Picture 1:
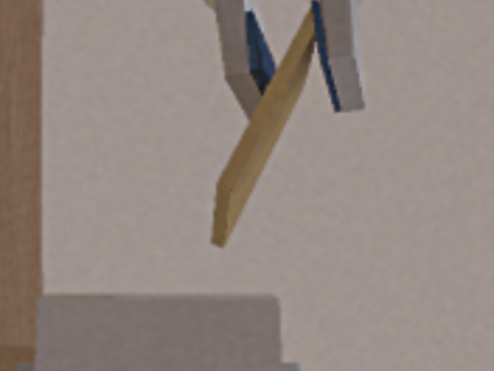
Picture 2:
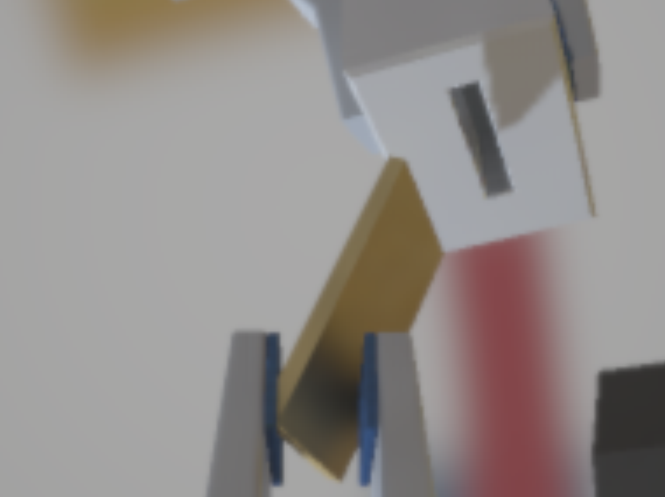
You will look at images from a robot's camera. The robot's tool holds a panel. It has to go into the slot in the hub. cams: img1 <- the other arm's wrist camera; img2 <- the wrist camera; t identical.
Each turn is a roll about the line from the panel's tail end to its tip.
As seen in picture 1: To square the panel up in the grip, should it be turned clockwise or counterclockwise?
counterclockwise

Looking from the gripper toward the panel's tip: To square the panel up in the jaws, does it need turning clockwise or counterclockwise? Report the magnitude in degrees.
21° clockwise
